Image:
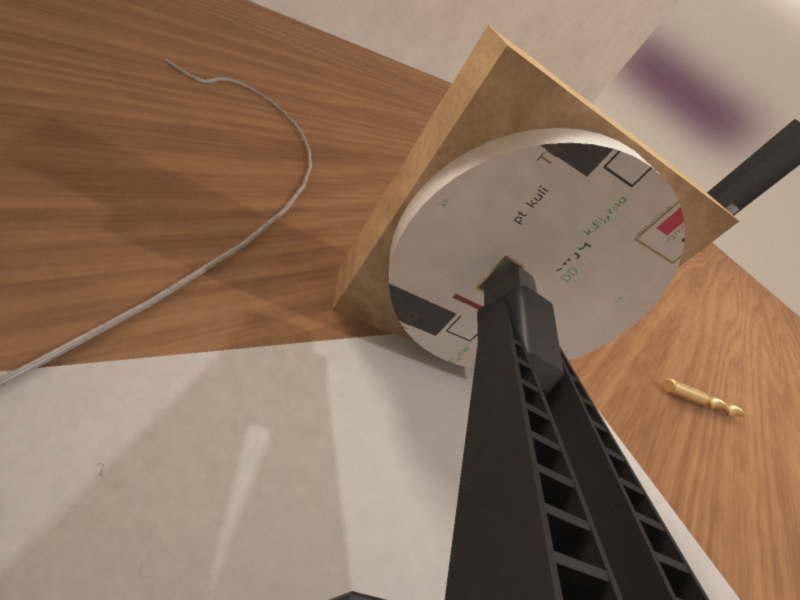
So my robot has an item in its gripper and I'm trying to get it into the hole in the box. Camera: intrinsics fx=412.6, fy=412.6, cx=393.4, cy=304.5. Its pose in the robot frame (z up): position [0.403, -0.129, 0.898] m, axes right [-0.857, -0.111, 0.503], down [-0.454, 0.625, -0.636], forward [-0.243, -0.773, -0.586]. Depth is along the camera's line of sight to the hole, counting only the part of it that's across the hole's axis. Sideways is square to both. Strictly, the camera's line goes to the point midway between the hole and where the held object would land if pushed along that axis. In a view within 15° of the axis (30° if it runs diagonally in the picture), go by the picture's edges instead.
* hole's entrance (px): (504, 280)
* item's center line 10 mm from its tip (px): (513, 306)
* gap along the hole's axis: 9 mm
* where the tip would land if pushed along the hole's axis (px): (507, 270)
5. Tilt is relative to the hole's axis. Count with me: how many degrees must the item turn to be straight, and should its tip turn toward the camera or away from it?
4.8 degrees, away from the camera.
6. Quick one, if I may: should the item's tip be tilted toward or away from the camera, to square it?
Away
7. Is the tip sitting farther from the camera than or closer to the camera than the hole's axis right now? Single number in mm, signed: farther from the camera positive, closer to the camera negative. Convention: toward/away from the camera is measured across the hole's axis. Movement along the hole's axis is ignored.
-4
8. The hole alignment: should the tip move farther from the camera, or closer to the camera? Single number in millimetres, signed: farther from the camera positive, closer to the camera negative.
4
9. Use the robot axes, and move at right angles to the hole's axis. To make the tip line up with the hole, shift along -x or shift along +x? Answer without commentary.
-x
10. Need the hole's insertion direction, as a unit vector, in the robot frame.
[0.12, -0.99, 0.00]
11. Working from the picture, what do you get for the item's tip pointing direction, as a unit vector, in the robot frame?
[0.09, -0.98, 0.18]
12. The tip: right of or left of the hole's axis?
right
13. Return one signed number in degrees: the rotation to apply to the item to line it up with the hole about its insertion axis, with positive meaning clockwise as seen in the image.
-6.6
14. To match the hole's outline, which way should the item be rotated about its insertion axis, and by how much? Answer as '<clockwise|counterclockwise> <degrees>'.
counterclockwise 6.6
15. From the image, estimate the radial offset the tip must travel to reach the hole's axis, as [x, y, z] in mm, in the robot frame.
[-2.0, -0.3, -4.3]
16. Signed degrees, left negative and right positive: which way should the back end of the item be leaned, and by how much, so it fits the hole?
+9.5°
